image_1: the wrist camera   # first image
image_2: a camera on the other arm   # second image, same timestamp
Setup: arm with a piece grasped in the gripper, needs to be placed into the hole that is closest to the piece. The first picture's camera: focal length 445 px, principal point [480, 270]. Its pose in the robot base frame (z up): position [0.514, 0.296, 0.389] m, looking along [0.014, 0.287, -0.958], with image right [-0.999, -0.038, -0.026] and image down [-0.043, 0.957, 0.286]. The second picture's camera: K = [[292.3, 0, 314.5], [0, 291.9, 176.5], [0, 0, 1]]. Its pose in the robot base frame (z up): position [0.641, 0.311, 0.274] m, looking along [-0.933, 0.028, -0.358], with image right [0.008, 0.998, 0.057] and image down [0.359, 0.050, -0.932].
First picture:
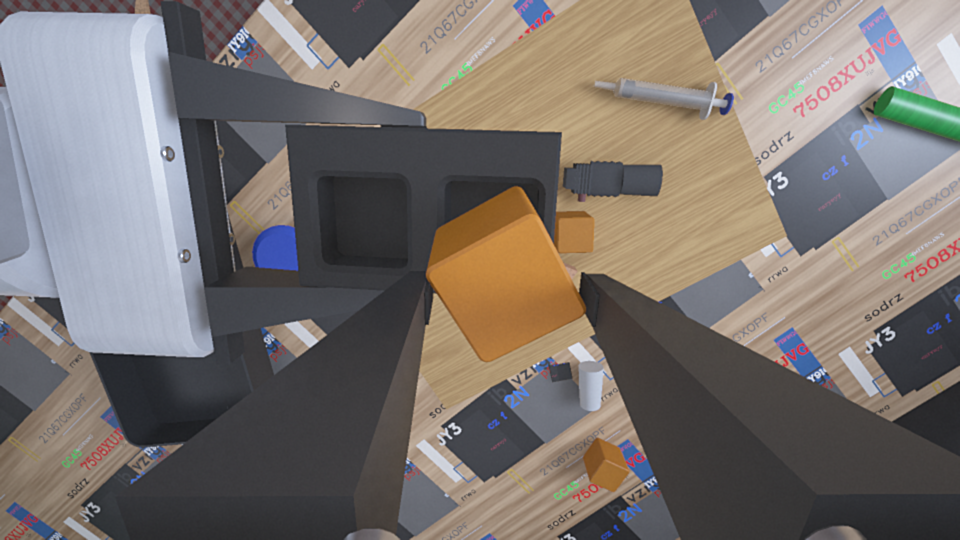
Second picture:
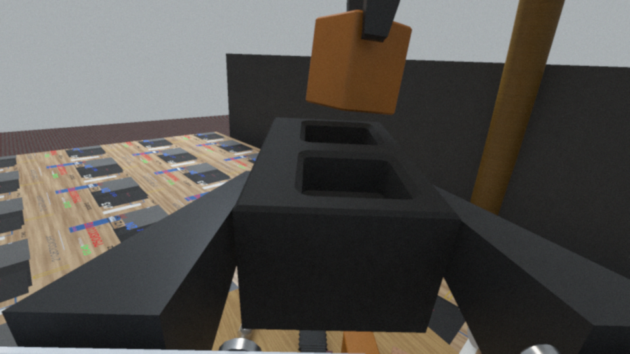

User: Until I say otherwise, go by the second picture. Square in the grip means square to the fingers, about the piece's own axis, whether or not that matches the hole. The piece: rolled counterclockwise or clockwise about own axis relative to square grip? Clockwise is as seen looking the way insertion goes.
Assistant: counterclockwise
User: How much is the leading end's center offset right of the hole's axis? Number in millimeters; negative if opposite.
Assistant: 3.0
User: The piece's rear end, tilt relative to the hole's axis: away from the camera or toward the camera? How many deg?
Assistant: away, 8°
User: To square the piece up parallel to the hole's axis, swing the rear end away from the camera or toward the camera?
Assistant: toward
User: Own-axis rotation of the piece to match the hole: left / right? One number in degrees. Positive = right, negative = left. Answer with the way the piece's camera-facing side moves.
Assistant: -30
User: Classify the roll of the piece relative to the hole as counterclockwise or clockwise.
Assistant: counterclockwise
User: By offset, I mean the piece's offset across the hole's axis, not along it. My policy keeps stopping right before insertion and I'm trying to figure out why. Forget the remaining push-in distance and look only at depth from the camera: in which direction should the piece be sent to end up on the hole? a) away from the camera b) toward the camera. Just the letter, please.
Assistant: b
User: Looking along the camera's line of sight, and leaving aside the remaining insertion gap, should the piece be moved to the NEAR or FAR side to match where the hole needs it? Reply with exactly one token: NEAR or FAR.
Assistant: NEAR
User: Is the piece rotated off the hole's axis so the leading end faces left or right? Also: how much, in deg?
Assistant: left, 4°
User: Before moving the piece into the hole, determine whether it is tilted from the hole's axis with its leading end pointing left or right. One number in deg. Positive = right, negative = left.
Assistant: -4
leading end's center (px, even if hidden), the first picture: [498, 248]
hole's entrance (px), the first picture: [489, 230]
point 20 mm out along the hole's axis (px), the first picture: [484, 243]
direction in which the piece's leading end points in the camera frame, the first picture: [-0.03, -0.36, 0.93]
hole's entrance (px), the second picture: [339, 131]
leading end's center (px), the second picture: [348, 108]
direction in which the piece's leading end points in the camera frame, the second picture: [-0.13, 0.94, 0.30]
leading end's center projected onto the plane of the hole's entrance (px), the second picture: [346, 129]
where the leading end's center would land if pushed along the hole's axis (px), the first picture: [500, 241]
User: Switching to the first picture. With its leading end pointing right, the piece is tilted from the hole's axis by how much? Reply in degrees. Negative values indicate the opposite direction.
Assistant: -7
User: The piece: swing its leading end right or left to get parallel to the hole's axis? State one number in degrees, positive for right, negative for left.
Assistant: 7
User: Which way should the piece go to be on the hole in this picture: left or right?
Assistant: left
